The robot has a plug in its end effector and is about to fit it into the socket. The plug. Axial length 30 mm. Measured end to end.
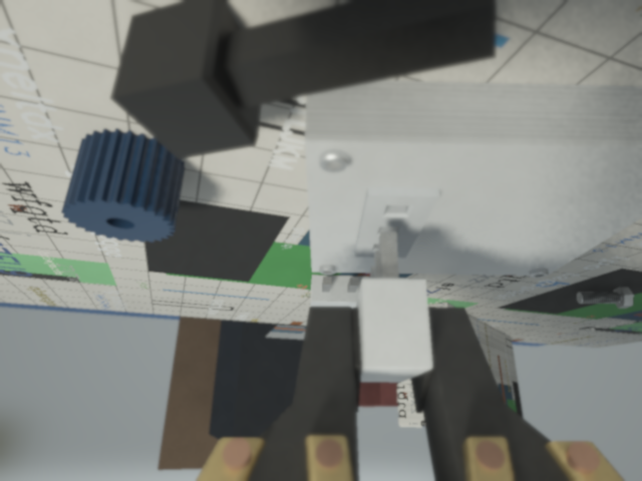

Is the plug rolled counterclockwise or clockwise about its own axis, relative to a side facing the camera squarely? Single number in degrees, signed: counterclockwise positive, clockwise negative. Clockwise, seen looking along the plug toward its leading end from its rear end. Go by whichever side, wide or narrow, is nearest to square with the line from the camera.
-7
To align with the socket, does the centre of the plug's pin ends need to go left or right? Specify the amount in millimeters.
Right, 2.3 mm
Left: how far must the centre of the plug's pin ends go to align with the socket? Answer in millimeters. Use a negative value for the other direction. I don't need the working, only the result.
-2.3
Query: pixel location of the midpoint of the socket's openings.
(390, 231)
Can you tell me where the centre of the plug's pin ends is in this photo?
(381, 253)
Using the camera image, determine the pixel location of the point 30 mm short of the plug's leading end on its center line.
(386, 375)
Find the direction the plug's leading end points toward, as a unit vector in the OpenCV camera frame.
[0.01, -0.92, 0.38]
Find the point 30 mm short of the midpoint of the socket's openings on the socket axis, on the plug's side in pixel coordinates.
(395, 349)
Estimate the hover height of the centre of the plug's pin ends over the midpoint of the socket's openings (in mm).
5.8 mm
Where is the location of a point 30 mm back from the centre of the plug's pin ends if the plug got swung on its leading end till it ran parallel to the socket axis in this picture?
(386, 375)
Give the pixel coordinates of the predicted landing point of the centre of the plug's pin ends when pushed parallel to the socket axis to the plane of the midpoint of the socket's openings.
(381, 232)
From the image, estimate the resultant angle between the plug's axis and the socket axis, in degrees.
0°
